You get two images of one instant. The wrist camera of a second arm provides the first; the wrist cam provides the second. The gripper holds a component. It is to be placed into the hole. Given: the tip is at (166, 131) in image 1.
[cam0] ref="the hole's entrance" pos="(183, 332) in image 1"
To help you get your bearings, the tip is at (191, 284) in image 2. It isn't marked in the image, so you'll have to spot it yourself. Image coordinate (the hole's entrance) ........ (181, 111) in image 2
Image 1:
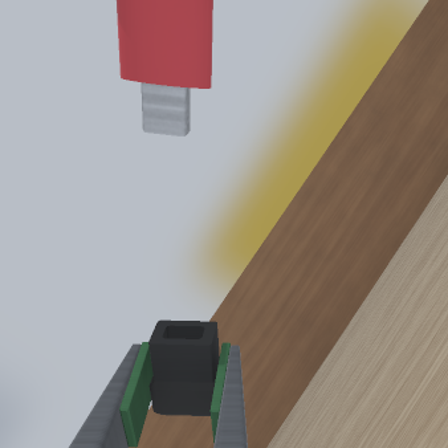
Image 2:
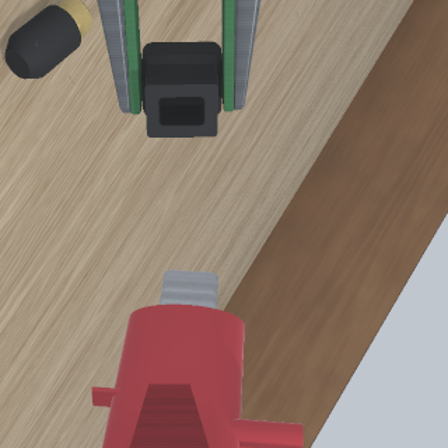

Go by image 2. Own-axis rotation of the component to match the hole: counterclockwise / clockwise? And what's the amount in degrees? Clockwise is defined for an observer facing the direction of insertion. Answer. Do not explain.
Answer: counterclockwise, 1°

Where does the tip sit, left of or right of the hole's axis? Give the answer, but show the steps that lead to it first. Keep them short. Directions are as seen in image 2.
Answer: Tip at (191, 284), hole at (181, 111)
Gap along the axis ≈ 49.1 mm
Pushed straight in, it lands at (189, 160)
Its miss has a component of 7.7 px right
Scale that way ≈ 4.14 px/mm
Offset = 7.7 / 4.14 = 1.9 mm
=> right

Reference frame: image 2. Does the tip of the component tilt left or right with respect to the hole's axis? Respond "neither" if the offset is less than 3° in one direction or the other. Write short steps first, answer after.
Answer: Tip at (191, 284)
20 mm back along its center line: (182, 356)
If it were straight, that would be at (192, 354)
The difference has a component of 9.9 px left
At about 5.66 px/mm, that's 9.9 / 5.66 = 1.7 mm
Its back end leans asin(1.7 / 20) = 5° that way, so its tip points right
=> right

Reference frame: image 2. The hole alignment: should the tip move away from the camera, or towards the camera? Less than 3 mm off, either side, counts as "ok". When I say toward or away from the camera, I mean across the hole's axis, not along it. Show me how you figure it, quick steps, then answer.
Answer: Image 2: tip at (191, 284), hole at (181, 111)
Image 1: tip at (166, 131), hole at (183, 332)
Let g be the gap along the axis, d the offset away from image 2's camera, and s the offset to the right in image 2
s ≈ 1.8 mm
In image 2 it looks 32.8 mm out along the axis: 0.43 g + 0.9 d - 0.01 s = 32.8
In image 1 it looks 49.2 mm out along the axis: 0.88 g + 0.47 d + 0.11 s = 49.2
Solving: g = 48.6 mm, d = 13.2 mm
=> towards
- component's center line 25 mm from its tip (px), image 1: (164, 13)
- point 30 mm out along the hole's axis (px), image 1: (172, 226)
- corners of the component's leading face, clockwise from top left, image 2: (165, 269), (217, 272), (216, 298), (165, 295)
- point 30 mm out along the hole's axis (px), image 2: (181, 176)
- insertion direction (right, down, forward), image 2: [0.01, -0.65, 0.76]
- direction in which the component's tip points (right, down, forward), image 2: [0.10, -0.66, 0.74]
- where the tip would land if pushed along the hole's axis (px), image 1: (185, 310)

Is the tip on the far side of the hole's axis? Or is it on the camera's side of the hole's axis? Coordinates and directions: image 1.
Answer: far side

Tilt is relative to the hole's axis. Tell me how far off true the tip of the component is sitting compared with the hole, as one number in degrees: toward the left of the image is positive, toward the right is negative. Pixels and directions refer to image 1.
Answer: 5°

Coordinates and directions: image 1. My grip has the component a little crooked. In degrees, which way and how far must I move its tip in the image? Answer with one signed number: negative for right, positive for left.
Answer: -5°
